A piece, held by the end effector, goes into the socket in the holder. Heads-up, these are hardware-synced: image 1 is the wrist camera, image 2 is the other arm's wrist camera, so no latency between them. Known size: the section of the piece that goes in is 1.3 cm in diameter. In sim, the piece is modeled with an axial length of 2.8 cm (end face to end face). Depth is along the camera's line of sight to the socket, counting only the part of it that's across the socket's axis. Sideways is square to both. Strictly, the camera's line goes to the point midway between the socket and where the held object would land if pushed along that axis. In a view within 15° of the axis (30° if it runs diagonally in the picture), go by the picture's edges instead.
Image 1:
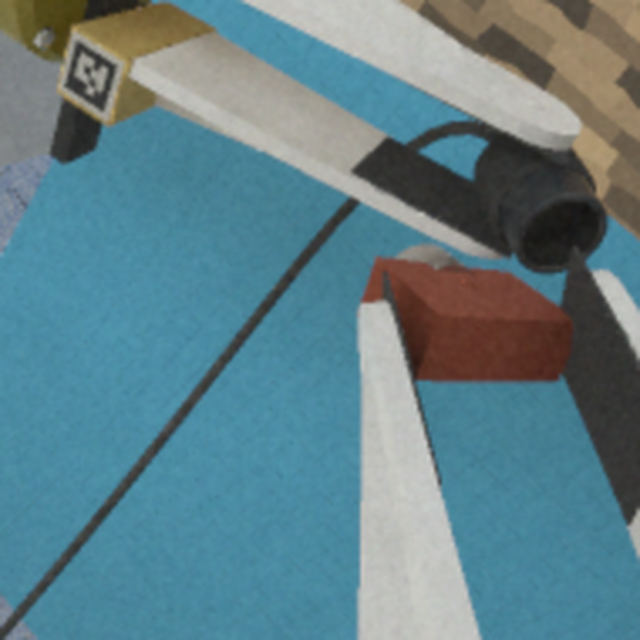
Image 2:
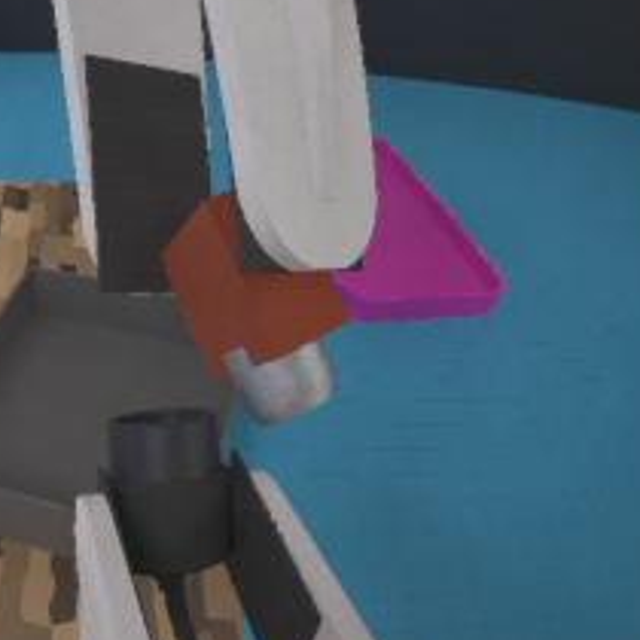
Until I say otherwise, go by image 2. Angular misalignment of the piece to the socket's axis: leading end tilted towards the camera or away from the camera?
Towards
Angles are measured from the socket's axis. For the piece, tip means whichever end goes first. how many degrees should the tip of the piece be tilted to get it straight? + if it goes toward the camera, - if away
-3°
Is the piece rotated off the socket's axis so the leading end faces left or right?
Right
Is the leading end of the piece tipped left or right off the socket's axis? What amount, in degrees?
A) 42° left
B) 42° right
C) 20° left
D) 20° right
D
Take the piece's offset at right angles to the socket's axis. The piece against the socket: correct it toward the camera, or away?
away
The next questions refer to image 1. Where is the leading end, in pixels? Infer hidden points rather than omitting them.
(414, 274)
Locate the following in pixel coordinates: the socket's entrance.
(562, 236)
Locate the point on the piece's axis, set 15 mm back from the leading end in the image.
(458, 312)
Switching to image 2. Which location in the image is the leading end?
(299, 408)
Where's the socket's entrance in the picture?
(161, 415)
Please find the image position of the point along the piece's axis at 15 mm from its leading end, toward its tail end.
(253, 307)
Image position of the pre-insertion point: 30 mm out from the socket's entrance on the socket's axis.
(146, 230)
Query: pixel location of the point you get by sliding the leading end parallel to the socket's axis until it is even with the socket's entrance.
(299, 423)
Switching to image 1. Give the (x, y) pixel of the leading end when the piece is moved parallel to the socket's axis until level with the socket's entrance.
(412, 266)
